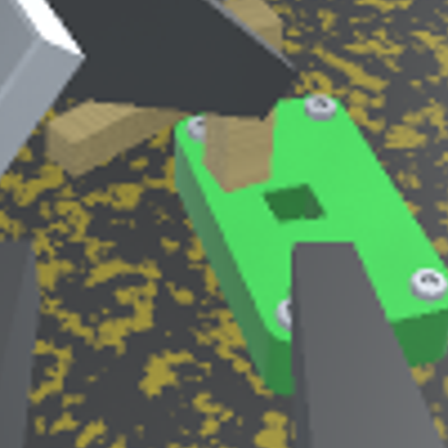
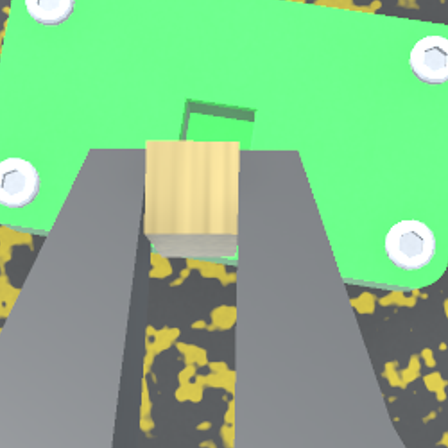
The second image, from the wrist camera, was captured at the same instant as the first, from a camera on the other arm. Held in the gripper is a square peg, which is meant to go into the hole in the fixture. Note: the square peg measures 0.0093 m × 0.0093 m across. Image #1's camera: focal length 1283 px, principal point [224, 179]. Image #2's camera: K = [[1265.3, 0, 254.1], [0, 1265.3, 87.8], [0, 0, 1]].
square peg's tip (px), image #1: [236, 171]
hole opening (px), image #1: [293, 204]
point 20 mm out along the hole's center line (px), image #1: [301, 123]
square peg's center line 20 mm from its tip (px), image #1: [241, 85]
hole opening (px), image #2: [216, 139]
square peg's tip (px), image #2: [199, 220]
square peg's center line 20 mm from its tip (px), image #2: [195, 203]
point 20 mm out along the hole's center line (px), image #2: [212, 113]
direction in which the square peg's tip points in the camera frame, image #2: [-0.02, 0.20, 0.98]
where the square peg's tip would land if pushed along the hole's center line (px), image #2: [202, 228]
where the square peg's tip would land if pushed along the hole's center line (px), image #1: [233, 216]

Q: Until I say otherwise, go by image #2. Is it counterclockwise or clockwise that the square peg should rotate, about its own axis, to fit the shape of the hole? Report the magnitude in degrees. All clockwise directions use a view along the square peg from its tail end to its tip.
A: 8.5° clockwise

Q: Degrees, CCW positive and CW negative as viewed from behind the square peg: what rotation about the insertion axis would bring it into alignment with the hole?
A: -8.5°

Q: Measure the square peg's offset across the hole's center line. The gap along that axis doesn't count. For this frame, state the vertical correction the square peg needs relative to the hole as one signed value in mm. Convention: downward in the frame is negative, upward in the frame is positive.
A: +12 mm
